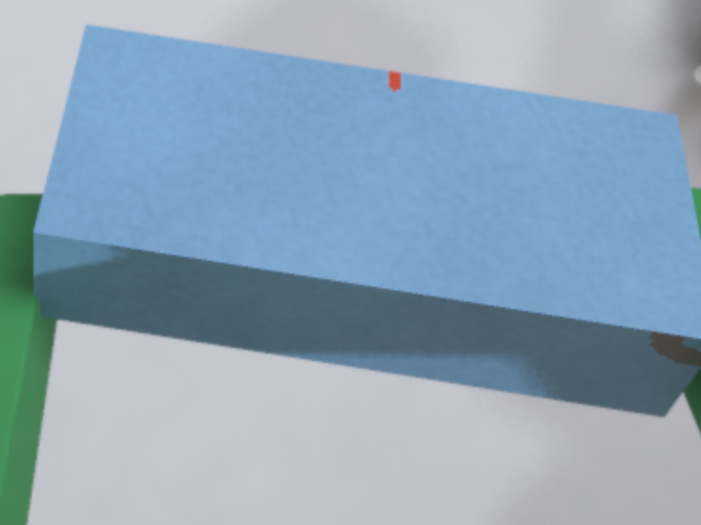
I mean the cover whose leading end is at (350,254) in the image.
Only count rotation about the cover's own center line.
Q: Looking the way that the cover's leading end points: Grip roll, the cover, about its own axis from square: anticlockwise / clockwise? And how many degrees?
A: clockwise, 7 degrees
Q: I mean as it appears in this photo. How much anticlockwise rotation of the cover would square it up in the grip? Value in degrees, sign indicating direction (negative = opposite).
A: 7
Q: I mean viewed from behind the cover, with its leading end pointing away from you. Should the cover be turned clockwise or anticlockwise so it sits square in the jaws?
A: anticlockwise
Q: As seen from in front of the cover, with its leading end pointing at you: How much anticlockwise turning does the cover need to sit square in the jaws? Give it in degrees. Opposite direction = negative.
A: -7
